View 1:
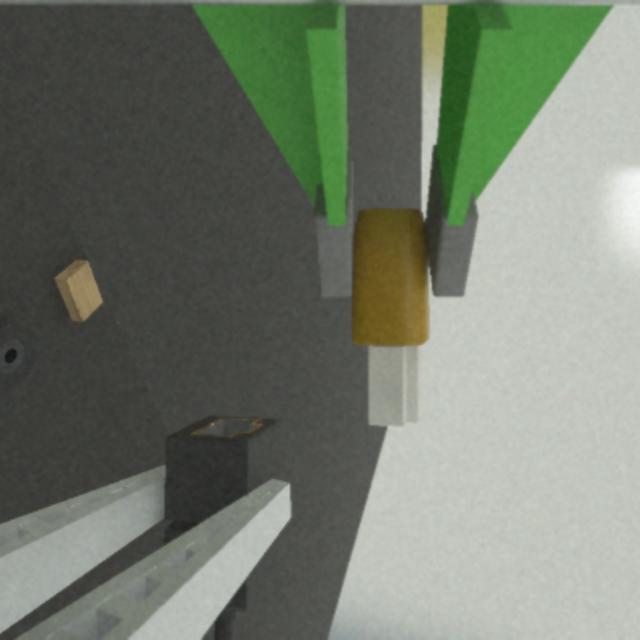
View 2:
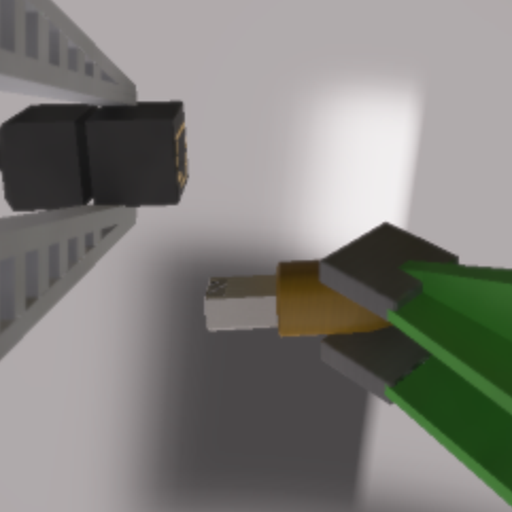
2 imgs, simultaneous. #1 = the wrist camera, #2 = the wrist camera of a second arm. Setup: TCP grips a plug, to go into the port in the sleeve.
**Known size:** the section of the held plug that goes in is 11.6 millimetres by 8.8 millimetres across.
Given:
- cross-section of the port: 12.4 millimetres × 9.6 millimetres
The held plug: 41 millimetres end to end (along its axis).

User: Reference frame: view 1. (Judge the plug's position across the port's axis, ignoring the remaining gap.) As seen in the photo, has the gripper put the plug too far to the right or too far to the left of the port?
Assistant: It has put it too far to the right.

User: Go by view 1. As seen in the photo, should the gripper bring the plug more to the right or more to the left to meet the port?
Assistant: It should bring it more to the left.

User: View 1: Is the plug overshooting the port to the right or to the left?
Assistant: right

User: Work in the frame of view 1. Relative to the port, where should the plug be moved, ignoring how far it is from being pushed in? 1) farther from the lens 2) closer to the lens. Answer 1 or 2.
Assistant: 1

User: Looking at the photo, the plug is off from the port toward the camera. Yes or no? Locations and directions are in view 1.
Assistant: Yes
